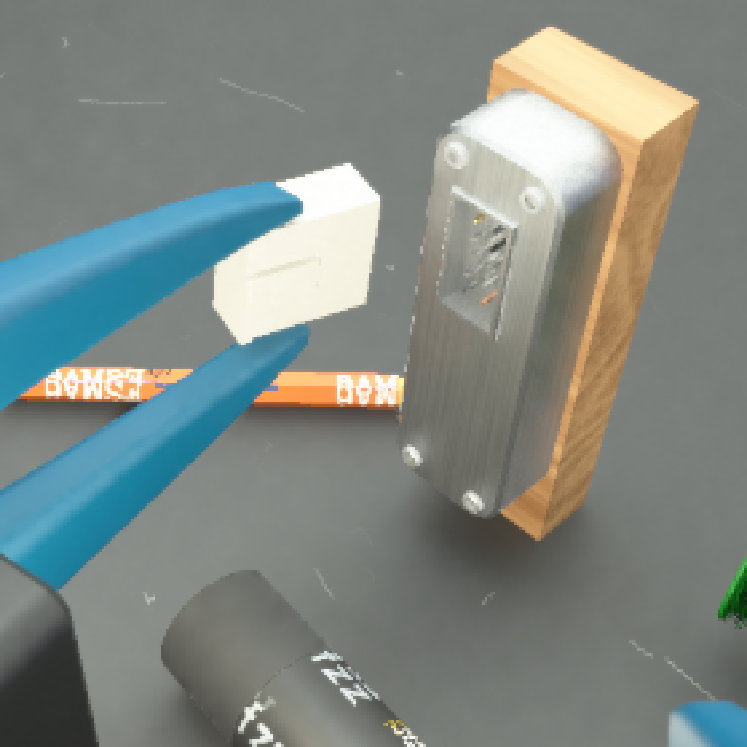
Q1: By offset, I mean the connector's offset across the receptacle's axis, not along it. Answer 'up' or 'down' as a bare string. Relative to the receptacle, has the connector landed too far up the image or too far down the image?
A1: up
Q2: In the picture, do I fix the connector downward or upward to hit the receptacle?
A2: Fix it downward in the picture.
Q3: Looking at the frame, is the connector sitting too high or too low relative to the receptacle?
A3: Too high
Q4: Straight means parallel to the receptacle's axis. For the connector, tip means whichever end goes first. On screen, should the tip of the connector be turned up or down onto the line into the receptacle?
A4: up
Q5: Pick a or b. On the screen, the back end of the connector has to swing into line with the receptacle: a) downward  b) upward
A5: a
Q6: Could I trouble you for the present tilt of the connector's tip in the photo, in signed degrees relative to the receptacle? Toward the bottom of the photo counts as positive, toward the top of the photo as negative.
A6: +15°
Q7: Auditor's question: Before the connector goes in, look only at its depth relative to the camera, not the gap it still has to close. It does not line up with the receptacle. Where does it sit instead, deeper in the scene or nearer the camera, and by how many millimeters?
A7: Deeper in the scene, 10 mm
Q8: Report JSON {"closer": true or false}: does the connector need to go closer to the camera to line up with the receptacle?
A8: {"closer": true}
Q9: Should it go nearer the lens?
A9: Yes
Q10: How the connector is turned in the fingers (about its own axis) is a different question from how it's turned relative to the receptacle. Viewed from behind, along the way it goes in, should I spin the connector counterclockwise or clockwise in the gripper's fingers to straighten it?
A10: counterclockwise
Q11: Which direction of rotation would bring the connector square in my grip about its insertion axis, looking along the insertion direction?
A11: Counterclockwise
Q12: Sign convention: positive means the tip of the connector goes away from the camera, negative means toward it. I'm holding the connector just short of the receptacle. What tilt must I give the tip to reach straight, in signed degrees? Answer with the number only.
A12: 8
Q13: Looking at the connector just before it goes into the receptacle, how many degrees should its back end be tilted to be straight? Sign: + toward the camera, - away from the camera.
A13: +8°
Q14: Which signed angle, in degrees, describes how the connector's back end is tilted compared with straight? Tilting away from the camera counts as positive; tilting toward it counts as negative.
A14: +8°
